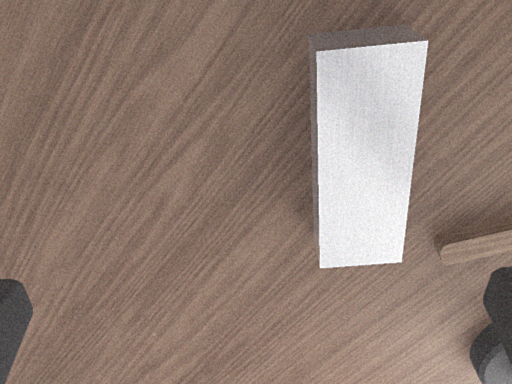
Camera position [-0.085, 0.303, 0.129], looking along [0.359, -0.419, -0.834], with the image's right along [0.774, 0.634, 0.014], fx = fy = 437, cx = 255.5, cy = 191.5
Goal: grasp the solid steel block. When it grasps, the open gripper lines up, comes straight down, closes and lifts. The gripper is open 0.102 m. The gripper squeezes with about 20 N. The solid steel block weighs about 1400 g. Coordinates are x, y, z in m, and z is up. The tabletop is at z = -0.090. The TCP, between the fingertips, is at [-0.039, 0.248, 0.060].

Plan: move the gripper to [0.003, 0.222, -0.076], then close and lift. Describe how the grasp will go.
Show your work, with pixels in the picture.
Open fingertips: [188, 166] and [376, 162]
Their height above the table: 0.014 m
Way in: a finger hits the solid steel block at [393, 182].
Answer: A finger hits the solid steel block on the way in.
